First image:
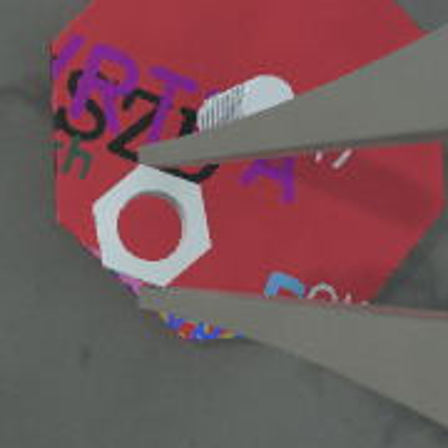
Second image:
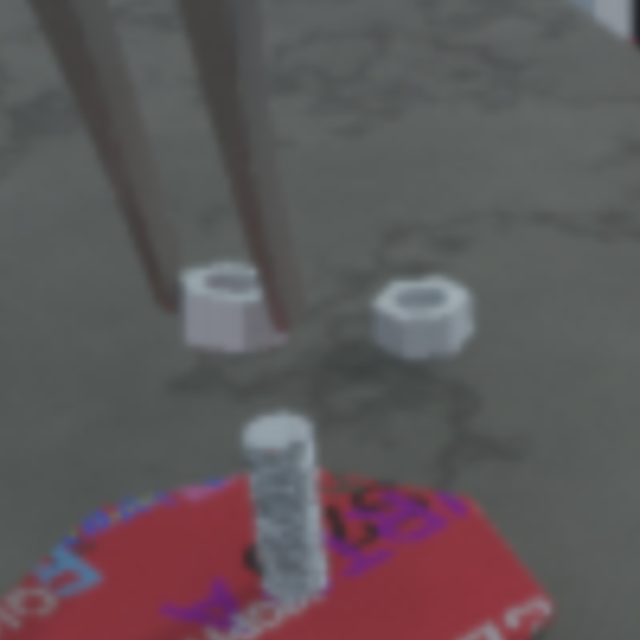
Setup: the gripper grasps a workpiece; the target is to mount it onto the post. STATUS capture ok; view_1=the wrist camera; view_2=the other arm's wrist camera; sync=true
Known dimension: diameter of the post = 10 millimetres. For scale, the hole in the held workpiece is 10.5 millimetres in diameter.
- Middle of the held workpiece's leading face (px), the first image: (148, 229)
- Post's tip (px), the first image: (270, 104)
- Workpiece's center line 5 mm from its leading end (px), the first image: (150, 227)
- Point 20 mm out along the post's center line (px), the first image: (317, 88)
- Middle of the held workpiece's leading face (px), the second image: (233, 334)
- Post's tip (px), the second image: (276, 429)
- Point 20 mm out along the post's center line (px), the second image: (262, 302)
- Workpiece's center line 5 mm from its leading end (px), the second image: (234, 303)
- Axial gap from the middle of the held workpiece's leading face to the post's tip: 2 mm
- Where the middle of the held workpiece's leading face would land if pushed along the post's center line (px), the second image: (234, 344)
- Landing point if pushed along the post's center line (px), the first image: (146, 229)
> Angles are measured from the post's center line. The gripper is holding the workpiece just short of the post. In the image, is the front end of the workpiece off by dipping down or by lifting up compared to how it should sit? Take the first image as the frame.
down
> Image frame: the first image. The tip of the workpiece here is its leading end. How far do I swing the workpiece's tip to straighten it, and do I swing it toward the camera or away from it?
9°, toward the camera
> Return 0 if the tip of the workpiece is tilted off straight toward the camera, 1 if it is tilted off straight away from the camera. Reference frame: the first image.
1
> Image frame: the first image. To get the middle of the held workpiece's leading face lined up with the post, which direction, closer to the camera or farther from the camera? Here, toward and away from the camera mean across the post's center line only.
Farther
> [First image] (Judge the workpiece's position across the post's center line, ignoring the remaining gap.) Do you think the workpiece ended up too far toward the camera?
Yes
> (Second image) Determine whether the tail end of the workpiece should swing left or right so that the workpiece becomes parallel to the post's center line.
Left
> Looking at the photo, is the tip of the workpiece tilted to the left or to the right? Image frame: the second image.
To the left.
